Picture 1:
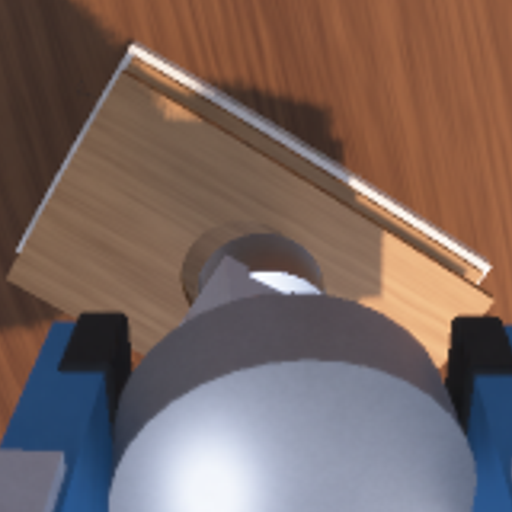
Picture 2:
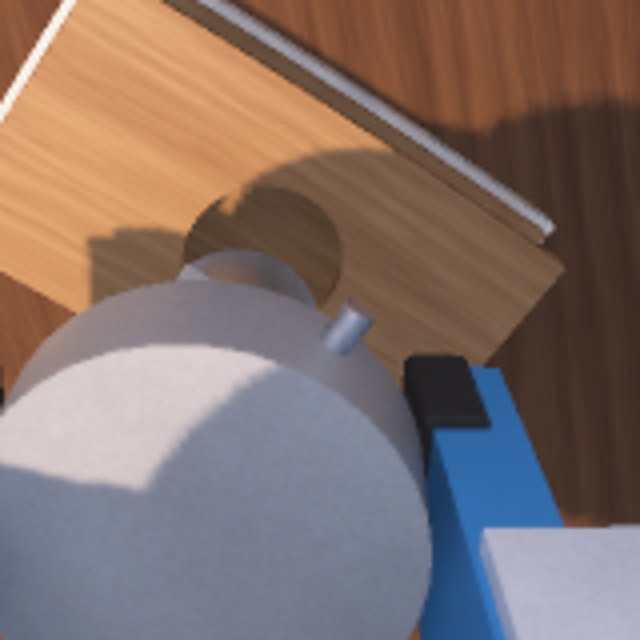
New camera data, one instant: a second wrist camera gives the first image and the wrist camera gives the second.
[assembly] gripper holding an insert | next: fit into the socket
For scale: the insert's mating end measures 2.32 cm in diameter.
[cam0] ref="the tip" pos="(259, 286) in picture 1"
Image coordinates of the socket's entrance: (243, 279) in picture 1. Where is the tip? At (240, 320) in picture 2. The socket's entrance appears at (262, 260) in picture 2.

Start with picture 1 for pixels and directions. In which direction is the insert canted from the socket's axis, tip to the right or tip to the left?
Left
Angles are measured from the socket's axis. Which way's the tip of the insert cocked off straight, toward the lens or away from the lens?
Toward
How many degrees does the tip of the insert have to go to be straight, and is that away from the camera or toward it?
3°, away from the camera
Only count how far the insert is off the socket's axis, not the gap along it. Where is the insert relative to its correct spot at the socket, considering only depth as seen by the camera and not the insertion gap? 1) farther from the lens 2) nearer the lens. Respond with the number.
2
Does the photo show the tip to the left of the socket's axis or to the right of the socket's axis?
Right
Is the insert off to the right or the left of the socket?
It's off to the right.
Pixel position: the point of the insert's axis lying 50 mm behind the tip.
(287, 461)
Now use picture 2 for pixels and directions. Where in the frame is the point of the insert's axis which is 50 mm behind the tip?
(203, 503)
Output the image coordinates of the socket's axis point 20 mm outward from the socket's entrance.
(268, 321)
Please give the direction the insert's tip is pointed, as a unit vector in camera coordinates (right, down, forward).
[0.08, -0.46, 0.88]
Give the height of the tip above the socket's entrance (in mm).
12.1 mm
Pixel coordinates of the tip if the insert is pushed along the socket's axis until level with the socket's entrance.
(239, 284)
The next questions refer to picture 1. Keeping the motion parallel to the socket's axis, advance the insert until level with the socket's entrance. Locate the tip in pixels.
(261, 260)
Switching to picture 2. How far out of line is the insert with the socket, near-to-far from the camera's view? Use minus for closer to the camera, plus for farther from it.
+3.7 mm
